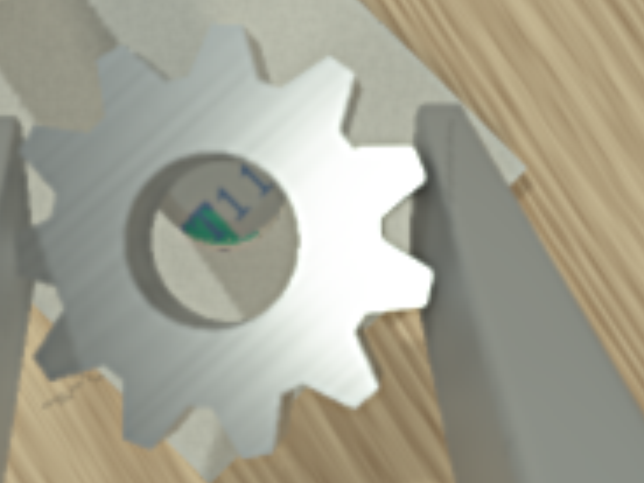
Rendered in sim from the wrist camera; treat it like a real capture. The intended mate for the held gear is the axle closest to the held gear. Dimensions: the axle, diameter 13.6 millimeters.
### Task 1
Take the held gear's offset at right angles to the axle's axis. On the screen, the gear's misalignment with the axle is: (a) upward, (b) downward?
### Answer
(b) downward
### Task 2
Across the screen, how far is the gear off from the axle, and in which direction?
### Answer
1 mm to the right
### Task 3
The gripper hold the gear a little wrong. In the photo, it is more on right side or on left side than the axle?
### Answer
Right side
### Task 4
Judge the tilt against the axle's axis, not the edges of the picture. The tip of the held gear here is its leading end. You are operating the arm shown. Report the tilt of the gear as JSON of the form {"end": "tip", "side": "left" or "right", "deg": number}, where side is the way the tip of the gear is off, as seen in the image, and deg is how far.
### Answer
{"end": "tip", "side": "right", "deg": 6.9}
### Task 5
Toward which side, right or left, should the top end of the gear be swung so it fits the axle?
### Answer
right
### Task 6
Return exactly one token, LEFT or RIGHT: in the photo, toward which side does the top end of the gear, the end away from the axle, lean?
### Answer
LEFT
